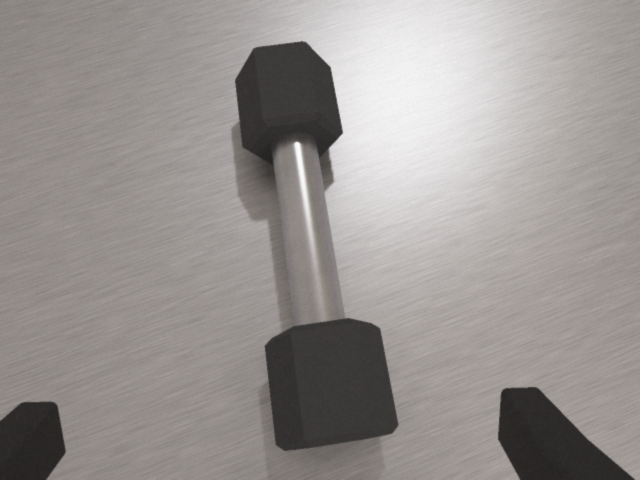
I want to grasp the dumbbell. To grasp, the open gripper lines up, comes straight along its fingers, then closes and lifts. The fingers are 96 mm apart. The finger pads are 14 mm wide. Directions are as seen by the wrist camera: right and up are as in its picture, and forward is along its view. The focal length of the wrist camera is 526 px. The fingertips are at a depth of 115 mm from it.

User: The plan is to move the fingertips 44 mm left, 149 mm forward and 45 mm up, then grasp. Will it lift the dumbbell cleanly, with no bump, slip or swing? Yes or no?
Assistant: No
